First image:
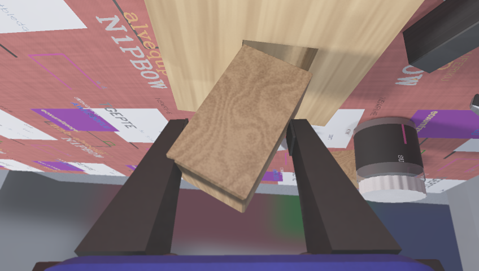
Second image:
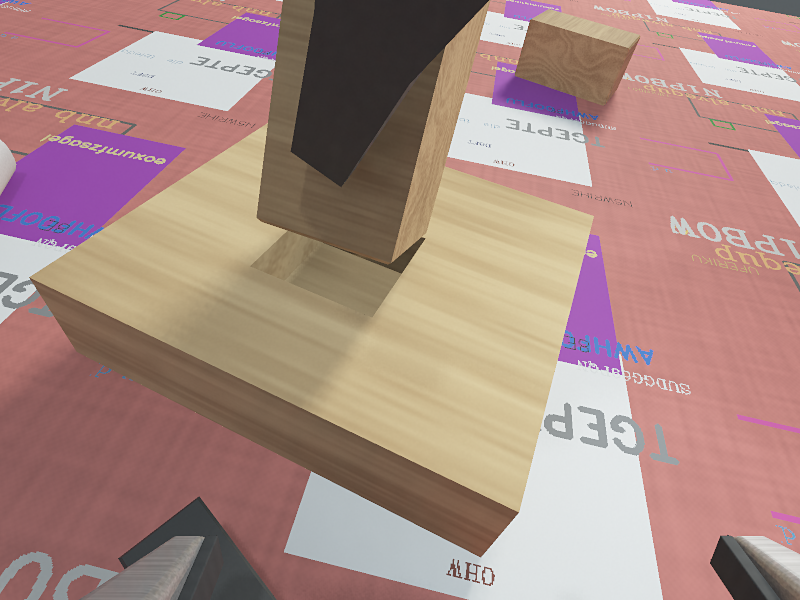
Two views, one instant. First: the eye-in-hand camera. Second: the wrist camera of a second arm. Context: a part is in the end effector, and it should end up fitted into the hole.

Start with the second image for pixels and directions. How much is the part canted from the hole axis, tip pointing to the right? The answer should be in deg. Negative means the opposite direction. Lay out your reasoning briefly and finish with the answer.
Tip at [349, 229]
20 mm back along its center line: [363, 159]
If it were straight, that would be at [352, 167]
The difference has a component of 11.6 px to the right
At about 3.8 px/mm, that's 11.6 / 3.8 = 3.1 mm
Its back end leans asin(3.1 / 20) = 9° that way, so its tip points to the left
Answer: -9
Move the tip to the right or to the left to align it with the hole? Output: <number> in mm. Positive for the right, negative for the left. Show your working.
Tip at [349, 229], hole at [343, 251]
Gap along the axis ≈ 9.3 mm
Pushed straight in, it lands at [348, 253]
Its miss has a component of 5.1 px to the right
Scale that way ≈ 3.32 px/mm
Offset = 5.1 / 3.32 = 1.5 mm
Answer: -1.5
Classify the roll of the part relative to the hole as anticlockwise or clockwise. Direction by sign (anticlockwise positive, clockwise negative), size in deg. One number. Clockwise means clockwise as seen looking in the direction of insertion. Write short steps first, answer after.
Across its tip, its midline runs from [294, 211] to [406, 248]
Matched to the hole, that would run from [296, 210] to [405, 248]
So it's rolled about 3° anticlockwise
Answer: 3
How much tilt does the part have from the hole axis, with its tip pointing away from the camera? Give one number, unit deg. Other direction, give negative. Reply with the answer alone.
-22
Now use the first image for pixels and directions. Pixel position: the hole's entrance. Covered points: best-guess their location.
[274, 68]
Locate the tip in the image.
[273, 79]
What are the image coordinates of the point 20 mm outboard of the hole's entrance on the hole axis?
[272, 98]
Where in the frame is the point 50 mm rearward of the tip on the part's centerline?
[228, 154]
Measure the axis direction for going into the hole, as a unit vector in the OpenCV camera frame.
[0.10, -0.91, 0.41]
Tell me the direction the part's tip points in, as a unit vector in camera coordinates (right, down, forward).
[0.48, -0.80, 0.36]
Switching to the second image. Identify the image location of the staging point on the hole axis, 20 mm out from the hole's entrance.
[345, 195]
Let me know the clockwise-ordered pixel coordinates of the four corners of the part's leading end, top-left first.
[261, 221], [320, 202], [422, 235], [387, 264]
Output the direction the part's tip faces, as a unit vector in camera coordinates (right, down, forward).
[-0.24, 0.89, 0.40]
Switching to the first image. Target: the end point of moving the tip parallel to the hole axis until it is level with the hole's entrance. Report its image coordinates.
[274, 66]
